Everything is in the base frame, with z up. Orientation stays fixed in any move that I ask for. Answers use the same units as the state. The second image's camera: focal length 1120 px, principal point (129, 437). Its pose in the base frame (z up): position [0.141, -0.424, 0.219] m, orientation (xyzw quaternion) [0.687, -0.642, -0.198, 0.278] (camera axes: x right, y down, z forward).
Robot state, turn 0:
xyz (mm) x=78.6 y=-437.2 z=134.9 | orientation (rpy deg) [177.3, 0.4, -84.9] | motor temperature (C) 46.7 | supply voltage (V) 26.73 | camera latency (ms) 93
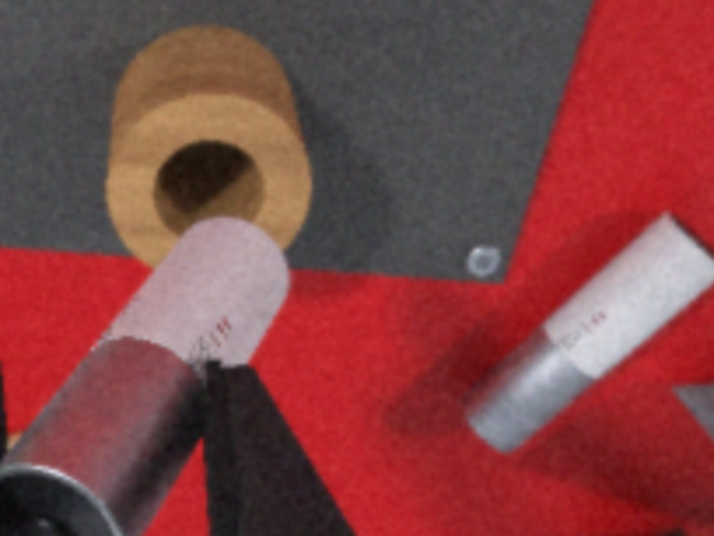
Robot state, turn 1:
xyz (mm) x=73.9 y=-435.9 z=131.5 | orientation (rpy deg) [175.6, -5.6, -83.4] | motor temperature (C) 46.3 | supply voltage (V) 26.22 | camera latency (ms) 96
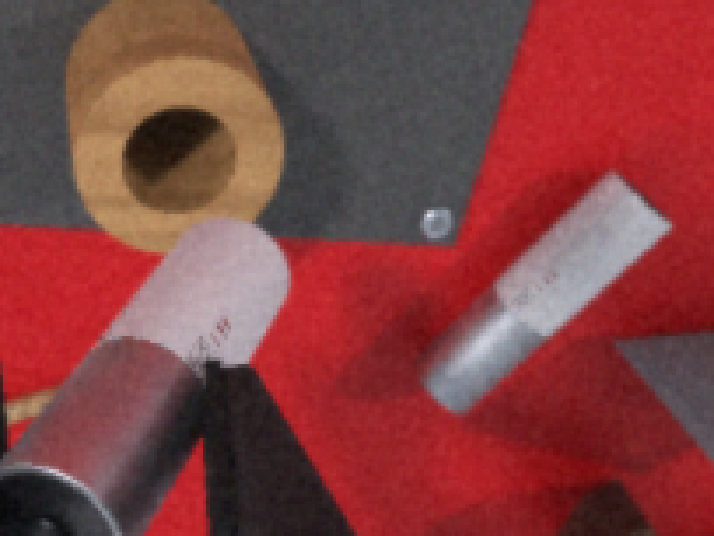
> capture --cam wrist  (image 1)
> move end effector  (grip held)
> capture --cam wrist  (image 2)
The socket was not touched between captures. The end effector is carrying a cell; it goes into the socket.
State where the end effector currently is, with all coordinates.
x=73.9 y=-435.9 z=131.5

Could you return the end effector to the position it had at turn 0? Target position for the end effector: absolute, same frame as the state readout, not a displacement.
x=78.6 y=-437.2 z=134.9

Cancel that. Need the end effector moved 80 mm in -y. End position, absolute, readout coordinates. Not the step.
x=73.9 y=-515.9 z=131.5
